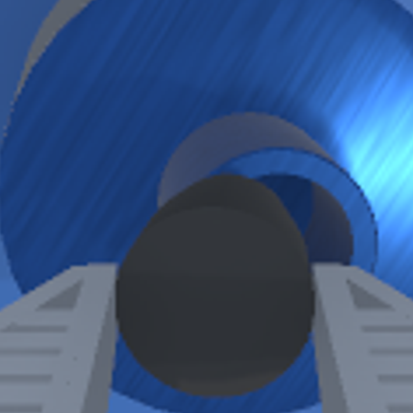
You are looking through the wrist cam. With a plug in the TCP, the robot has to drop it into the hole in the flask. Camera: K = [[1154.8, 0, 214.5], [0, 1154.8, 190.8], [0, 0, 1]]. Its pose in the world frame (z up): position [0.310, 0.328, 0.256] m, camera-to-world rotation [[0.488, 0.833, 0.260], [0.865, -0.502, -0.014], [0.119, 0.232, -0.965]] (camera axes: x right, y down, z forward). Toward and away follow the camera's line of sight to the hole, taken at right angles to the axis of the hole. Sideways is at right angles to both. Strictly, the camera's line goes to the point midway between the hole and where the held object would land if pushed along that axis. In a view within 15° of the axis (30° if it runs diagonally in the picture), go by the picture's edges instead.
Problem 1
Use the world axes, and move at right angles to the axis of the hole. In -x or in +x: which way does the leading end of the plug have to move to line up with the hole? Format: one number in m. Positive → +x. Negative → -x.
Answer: 0.0058
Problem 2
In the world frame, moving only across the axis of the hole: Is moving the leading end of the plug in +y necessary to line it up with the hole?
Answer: yes
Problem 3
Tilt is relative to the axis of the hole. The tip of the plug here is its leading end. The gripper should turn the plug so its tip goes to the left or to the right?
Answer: So the tip goes to the left.
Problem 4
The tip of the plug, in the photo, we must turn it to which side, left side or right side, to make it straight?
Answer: left
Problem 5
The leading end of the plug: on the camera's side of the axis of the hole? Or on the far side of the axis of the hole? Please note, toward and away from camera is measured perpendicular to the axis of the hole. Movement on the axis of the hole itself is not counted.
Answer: camera's side
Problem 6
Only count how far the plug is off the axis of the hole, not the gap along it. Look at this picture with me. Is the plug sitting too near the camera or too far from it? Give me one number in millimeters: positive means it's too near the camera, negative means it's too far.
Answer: +5.7 mm
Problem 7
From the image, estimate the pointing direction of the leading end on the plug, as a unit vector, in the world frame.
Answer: [0.08, 0.17, -0.98]
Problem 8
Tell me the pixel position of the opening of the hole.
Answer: [276, 249]
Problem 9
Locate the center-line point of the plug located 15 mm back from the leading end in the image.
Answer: [220, 275]
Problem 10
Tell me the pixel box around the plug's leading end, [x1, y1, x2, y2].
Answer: [165, 174, 291, 295]
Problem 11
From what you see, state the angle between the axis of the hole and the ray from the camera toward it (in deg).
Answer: 19
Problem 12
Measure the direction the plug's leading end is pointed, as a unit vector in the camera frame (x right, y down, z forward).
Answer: [0.07, -0.24, 0.97]
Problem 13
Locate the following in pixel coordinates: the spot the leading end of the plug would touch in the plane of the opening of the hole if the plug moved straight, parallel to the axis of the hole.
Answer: [224, 227]
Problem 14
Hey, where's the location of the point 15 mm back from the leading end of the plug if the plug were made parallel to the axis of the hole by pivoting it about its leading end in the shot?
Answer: [246, 273]
